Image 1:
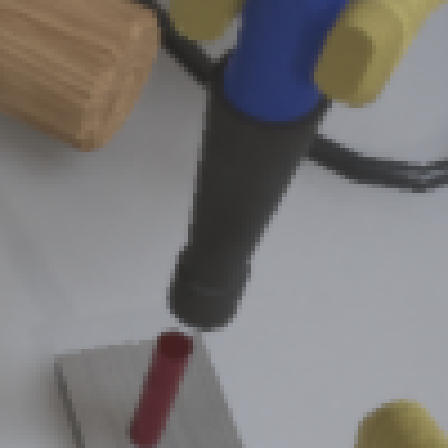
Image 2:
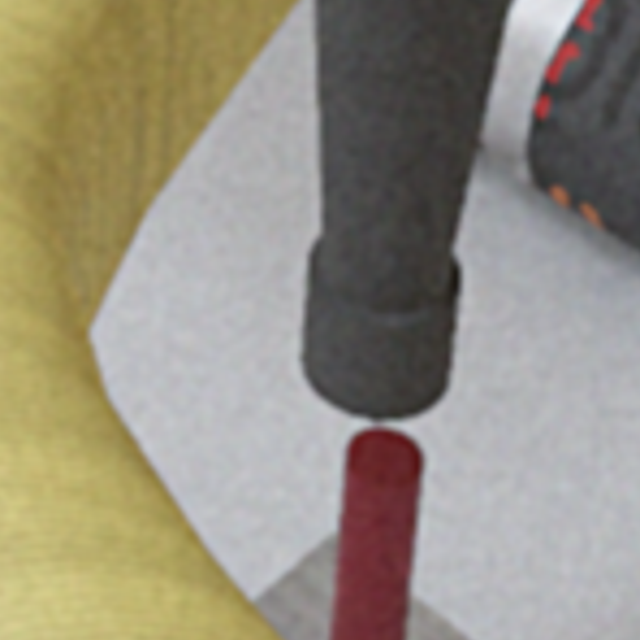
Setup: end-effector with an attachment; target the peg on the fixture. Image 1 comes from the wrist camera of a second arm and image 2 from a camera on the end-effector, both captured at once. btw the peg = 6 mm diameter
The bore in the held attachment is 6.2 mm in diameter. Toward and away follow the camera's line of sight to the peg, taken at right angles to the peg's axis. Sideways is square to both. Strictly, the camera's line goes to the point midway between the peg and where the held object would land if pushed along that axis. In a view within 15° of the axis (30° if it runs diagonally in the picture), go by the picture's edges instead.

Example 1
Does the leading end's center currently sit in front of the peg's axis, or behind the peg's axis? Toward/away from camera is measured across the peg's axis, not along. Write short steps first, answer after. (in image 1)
Image 1: leading end at x=201, y=303, peg at x=174, y=345
Image 2: leading end at x=375, y=368, peg at x=384, y=457
Let g be the gap along the axis, d the offset away from image 1's camera, and s the offset to the right in image 1
s ≈ 1.8 mm
In image 1 it looks 7.2 mm out along the axis: 0.6 g + 0.8 d - 0.01 s = 7.2
In image 2 it looks 5.7 mm out along the axis: 0.67 g - 0.68 d - 0.29 s = 5.7
Solving: g = 10.5 mm, d = 1.2 mm
Answer: Behind
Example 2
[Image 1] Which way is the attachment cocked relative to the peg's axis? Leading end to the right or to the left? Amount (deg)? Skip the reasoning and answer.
1° right
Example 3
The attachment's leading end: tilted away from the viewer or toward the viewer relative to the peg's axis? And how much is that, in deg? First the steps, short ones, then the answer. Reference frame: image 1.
If it were straight, the attachment would be seen about 39° from end-on
It's seen about 38° from end-on
Its top leans 39 - 38 = 1° toward the viewer, so its leading end points away from the viewer
Answer: 1° away
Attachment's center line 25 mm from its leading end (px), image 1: x=237, y=192
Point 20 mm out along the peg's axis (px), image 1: x=201, y=265
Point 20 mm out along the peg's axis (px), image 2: x=404, y=249
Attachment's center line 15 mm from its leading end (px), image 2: x=391, y=200
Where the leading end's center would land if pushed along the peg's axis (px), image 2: x=365, y=473
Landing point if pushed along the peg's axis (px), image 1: x=187, y=343
